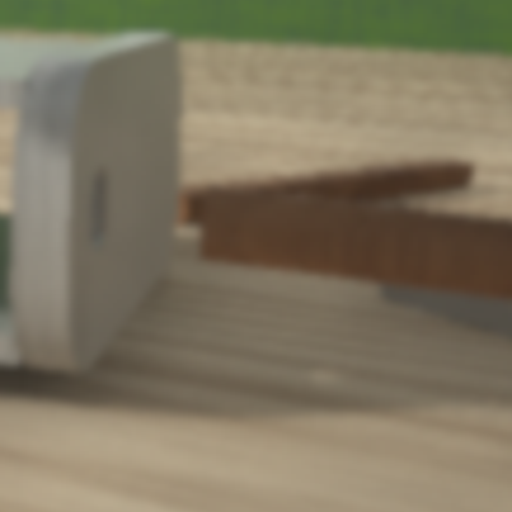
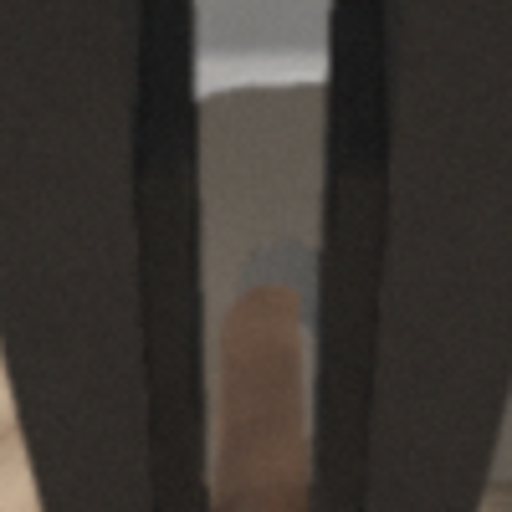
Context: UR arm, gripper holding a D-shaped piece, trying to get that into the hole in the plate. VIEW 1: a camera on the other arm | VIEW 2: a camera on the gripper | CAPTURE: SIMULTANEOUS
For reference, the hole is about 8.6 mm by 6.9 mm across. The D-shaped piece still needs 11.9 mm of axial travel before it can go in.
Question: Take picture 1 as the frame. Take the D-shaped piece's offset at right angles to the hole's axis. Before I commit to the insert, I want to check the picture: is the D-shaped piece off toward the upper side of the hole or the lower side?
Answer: It's off toward the lower side in the picture.

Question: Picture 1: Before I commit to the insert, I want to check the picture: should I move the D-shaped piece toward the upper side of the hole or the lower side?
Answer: Move it toward the upper side in the picture.

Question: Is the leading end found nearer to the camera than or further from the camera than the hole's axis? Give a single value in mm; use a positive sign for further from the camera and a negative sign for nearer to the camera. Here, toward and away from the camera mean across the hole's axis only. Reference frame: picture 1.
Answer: -1.3

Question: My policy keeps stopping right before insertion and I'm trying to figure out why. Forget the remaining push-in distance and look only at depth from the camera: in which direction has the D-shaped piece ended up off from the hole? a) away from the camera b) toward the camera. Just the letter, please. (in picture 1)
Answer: b

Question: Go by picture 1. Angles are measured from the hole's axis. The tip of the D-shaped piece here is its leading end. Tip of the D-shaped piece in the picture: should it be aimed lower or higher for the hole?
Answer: lower

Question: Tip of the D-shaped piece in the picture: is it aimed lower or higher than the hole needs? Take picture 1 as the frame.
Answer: higher

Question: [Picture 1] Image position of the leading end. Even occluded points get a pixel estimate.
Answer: (205, 222)

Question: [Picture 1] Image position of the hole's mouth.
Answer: (99, 208)

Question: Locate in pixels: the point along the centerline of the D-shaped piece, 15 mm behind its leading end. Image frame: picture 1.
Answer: (348, 240)

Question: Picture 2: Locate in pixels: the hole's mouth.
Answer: (288, 292)

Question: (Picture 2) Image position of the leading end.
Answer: (270, 334)

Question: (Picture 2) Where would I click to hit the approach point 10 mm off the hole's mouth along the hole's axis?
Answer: (288, 321)

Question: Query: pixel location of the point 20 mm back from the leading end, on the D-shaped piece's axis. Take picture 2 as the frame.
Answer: (270, 418)

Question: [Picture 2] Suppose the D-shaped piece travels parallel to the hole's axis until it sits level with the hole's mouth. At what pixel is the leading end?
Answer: (271, 299)

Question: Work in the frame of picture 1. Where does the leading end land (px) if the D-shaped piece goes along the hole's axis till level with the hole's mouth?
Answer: (96, 215)

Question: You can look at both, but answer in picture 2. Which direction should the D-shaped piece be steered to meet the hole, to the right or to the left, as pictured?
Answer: It should be steered to the right.

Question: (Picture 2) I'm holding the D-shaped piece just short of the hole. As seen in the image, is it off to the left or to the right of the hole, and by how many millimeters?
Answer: To the left, 1.4 mm
